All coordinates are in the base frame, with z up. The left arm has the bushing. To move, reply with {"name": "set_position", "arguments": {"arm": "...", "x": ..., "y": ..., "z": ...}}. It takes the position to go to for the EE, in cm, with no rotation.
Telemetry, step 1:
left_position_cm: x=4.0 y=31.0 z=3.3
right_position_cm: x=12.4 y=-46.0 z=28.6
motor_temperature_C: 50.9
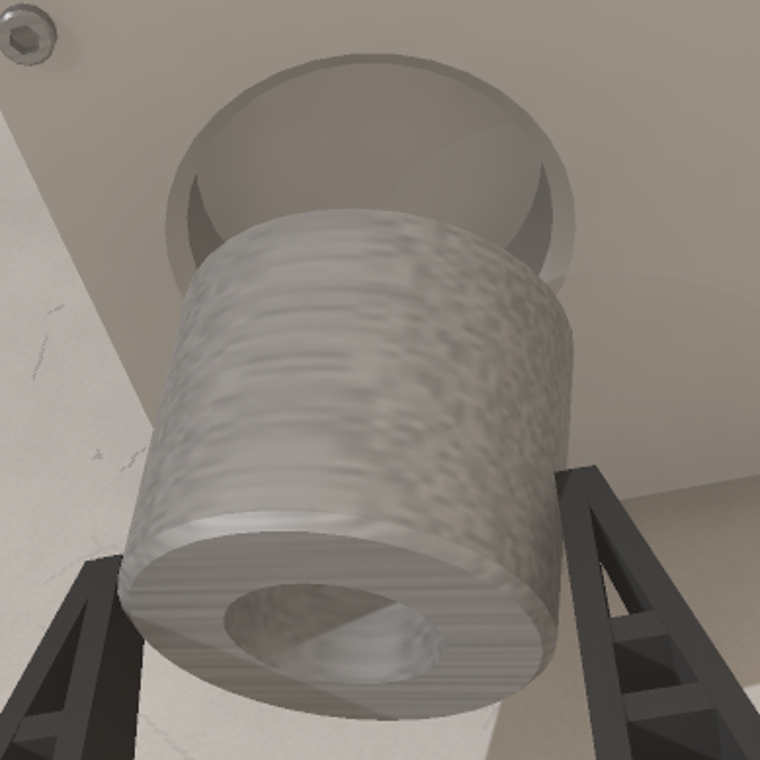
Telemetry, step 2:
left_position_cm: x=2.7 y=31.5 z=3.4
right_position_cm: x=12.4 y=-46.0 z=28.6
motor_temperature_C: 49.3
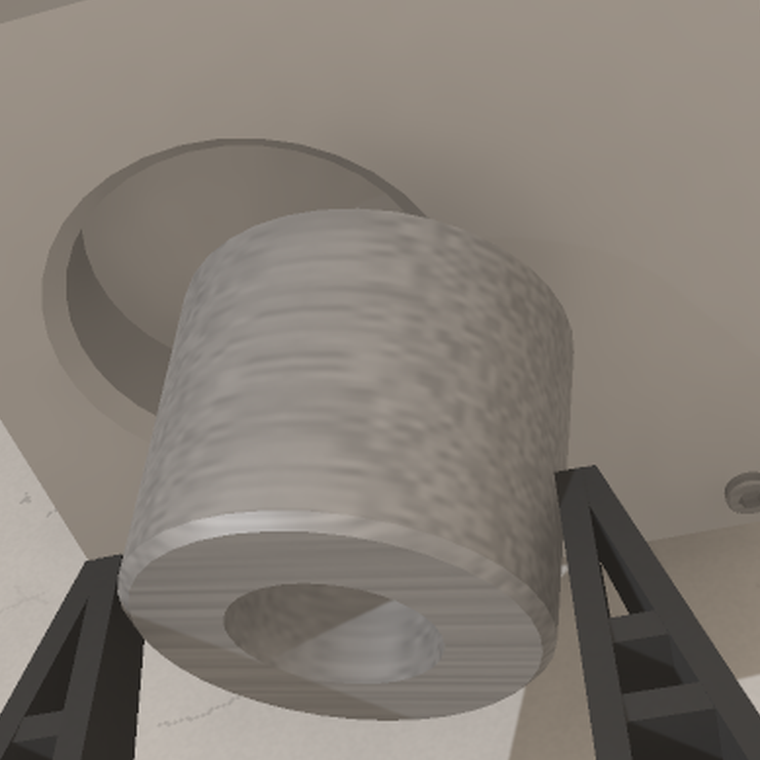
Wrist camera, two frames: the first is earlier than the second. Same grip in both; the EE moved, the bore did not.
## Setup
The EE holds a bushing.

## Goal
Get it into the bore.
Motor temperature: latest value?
49.3 C

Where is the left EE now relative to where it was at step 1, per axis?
x=-1.3 y=0.5 z=0.1

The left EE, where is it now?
x=2.7 y=31.5 z=3.4

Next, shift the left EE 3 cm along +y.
{"name": "set_position", "arguments": {"arm": "left", "x": 2.7, "y": 34.5, "z": 3.4}}
